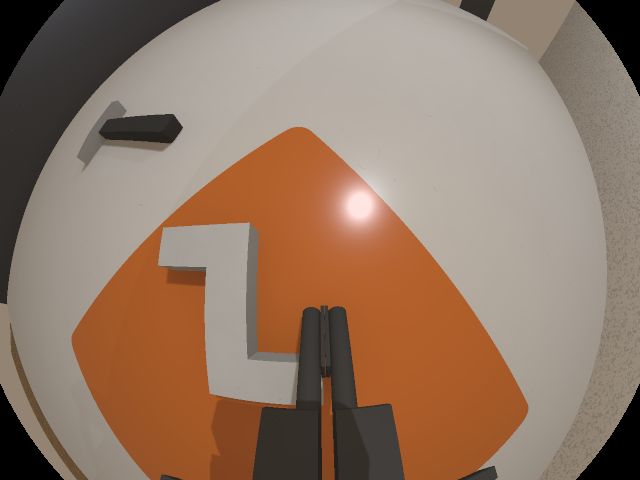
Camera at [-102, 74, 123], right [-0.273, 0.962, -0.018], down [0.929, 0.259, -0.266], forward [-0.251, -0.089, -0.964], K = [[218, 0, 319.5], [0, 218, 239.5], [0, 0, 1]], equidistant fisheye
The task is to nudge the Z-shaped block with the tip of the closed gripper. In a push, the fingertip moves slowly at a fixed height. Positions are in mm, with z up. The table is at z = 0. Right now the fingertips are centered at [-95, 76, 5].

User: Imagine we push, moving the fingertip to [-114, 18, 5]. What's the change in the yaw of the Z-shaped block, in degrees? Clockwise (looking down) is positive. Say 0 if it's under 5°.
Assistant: -15

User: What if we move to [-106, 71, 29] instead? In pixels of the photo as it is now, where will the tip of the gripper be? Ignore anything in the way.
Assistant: [320, 287]
